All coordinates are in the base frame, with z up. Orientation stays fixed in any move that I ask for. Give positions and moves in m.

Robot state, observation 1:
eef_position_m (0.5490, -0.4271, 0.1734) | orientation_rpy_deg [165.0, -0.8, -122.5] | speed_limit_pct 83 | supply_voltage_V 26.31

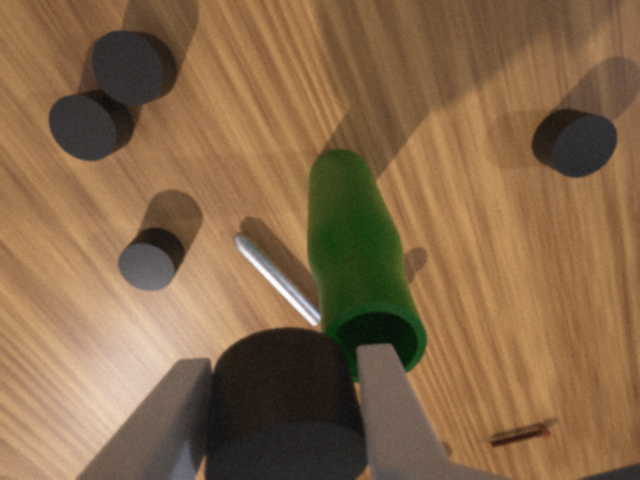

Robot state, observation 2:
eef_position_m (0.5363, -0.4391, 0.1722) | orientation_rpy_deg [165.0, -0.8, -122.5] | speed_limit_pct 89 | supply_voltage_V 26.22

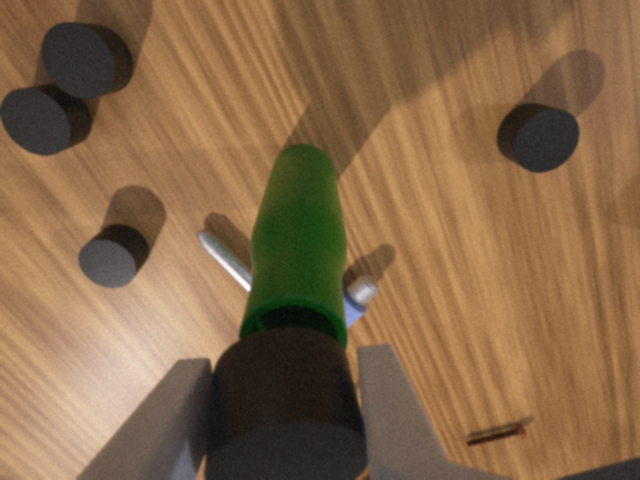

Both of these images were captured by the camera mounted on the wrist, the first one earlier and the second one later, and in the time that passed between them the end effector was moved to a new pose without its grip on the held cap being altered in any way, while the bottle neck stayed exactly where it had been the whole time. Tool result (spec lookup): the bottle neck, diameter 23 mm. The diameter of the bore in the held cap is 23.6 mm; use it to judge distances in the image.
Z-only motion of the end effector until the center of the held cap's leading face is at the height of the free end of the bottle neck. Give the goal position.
(0.5363, -0.4391, 0.1650)
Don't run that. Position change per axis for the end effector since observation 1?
(-0.0127, -0.0120, -0.0012)
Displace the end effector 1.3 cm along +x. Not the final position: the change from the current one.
(0.0130, 0.0000, 0.0000)
